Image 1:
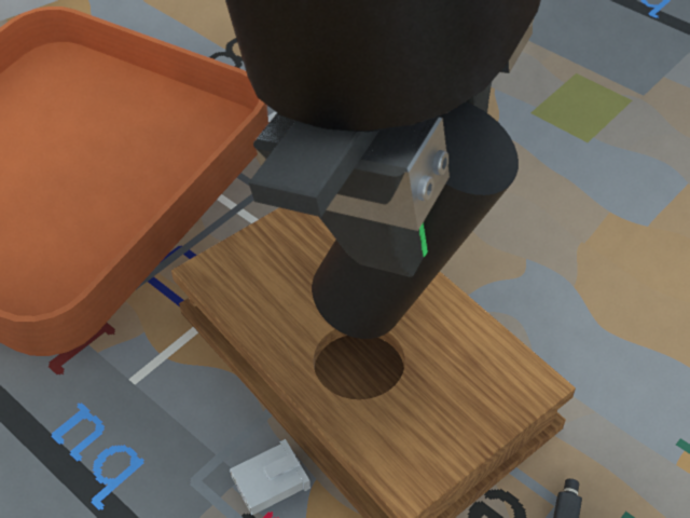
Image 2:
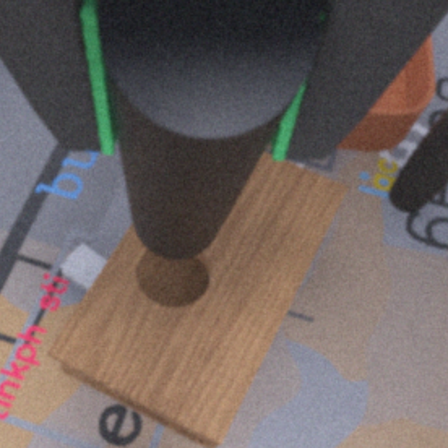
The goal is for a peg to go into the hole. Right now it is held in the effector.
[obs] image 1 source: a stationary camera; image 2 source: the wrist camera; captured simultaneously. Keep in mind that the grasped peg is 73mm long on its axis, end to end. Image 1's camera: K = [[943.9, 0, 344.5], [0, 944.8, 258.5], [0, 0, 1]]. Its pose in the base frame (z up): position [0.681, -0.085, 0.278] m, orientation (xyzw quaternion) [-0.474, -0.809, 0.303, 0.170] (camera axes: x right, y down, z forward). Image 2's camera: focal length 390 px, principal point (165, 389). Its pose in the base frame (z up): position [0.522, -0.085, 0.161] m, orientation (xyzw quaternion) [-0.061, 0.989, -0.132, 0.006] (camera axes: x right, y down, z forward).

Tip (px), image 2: (176, 213)
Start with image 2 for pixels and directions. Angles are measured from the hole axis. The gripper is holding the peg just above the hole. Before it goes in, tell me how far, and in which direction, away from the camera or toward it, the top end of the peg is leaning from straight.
22 degrees, toward the camera
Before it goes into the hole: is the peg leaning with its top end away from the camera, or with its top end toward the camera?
toward
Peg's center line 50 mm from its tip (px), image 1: (425, 200)
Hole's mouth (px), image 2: (174, 273)
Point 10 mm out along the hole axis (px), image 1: (359, 342)
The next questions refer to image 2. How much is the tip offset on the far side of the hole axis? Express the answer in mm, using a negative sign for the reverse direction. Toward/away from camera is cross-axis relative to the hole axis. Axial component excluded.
1
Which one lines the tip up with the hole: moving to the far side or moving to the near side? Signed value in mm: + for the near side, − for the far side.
1
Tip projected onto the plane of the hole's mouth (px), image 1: (357, 359)
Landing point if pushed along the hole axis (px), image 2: (174, 271)
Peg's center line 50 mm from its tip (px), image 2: (192, 121)
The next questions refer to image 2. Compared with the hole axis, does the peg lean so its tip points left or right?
Left
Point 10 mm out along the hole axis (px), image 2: (174, 258)
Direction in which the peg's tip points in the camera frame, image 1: [-0.34, 0.52, 0.79]
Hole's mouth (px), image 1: (359, 360)
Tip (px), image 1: (357, 296)
